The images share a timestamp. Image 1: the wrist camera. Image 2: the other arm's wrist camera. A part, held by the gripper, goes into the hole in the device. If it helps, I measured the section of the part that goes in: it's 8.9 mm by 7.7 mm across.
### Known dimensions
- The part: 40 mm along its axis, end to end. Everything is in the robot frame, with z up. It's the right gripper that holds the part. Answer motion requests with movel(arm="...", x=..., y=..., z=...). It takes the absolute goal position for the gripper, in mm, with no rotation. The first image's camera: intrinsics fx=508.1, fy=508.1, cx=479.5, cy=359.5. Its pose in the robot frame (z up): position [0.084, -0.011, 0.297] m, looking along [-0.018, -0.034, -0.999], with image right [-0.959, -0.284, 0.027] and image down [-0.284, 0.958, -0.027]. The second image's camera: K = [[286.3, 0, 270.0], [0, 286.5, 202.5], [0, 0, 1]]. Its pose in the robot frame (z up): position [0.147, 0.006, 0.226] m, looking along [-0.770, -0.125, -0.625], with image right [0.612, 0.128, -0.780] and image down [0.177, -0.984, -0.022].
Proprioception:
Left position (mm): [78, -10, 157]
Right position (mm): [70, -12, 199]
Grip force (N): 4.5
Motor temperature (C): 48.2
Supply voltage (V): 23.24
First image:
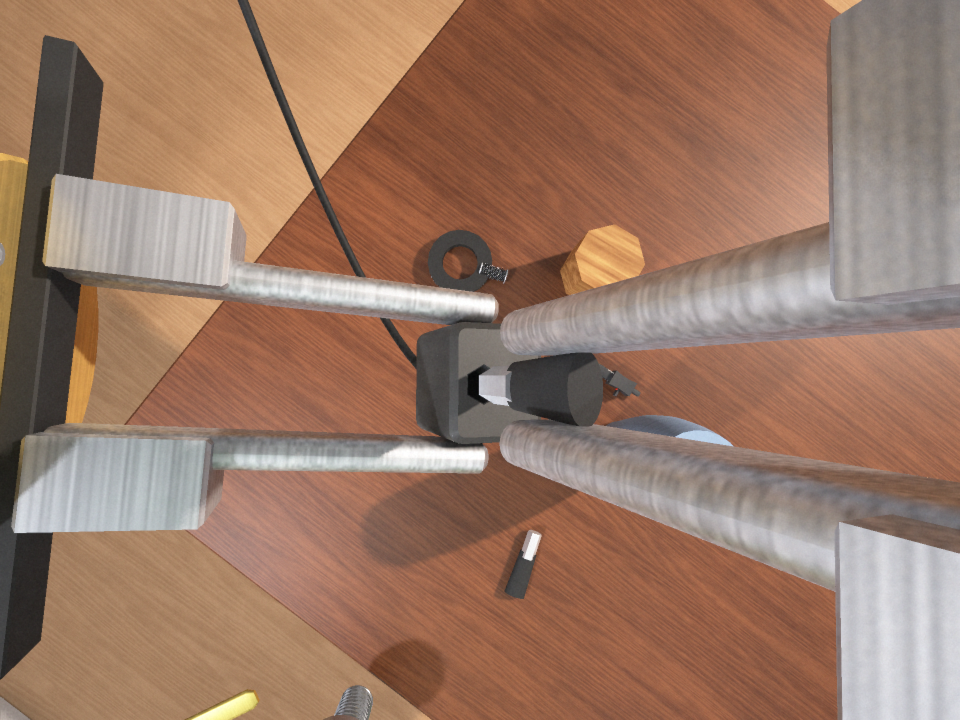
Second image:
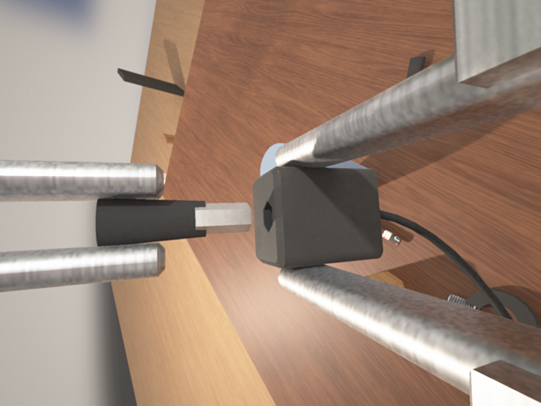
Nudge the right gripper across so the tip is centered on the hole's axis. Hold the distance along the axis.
movel(arm="right", x=70, y=-12, z=199)
